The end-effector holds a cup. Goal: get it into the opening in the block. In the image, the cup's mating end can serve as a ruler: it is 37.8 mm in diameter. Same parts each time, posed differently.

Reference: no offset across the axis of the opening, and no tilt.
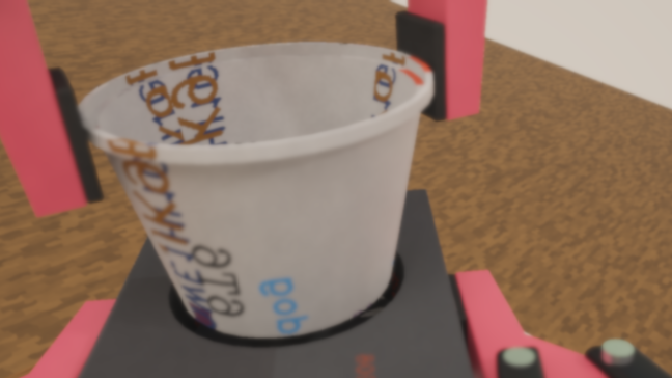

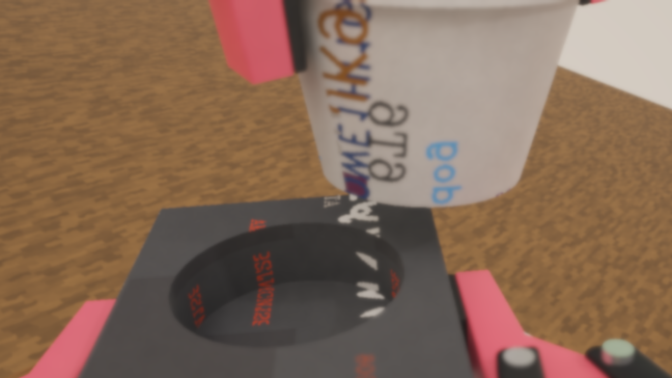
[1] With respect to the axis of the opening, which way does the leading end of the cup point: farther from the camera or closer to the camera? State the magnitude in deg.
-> Closer, 2°
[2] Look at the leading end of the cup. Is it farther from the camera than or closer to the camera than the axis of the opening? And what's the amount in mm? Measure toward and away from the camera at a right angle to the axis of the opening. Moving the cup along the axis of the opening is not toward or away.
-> Farther, 14.2 mm
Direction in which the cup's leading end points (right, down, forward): [-0.01, 0.88, 0.47]

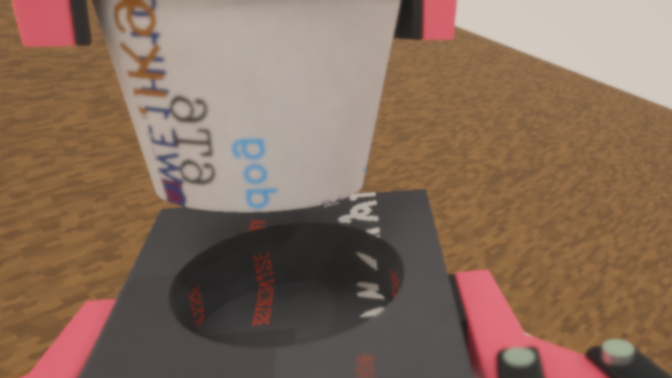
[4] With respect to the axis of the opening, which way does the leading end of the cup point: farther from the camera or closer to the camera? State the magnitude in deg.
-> Closer, 10°
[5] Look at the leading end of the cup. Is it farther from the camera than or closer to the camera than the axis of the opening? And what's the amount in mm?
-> Farther, 11.8 mm
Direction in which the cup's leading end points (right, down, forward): [-0.01, 0.94, 0.34]

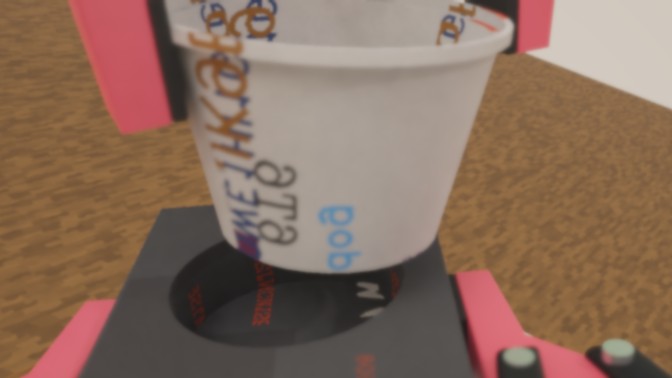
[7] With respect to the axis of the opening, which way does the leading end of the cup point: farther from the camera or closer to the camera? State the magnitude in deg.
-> Closer, 1°
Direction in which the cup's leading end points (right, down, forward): [-0.06, 0.88, 0.47]
